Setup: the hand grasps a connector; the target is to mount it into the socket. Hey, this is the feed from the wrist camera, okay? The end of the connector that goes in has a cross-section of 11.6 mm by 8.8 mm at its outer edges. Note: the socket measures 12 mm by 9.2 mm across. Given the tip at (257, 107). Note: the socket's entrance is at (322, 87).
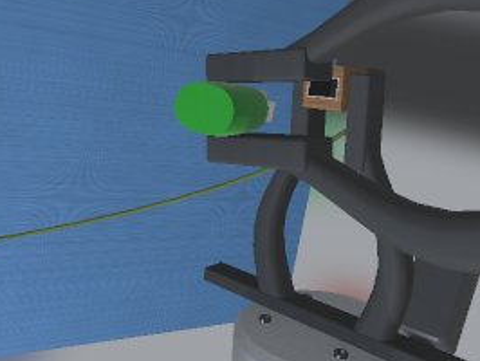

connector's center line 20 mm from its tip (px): (234, 107)
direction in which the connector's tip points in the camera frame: [0.34, 0.03, 0.94]
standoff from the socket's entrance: 31.2 mm
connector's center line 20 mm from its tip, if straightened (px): (213, 108)
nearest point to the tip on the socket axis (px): (268, 86)
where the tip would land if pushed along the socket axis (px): (311, 105)
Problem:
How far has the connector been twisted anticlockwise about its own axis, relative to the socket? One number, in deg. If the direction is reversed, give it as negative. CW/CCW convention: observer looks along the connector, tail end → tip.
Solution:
-8
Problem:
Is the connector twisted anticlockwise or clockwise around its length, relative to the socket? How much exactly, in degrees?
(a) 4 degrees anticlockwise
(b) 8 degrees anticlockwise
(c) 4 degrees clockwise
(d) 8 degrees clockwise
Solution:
d
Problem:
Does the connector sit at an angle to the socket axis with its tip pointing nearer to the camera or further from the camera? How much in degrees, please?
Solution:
21 degrees further
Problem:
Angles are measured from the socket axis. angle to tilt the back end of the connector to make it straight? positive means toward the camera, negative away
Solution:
-21°
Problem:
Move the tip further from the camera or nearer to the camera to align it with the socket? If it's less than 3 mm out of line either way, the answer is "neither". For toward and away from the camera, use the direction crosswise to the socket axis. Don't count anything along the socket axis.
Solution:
nearer
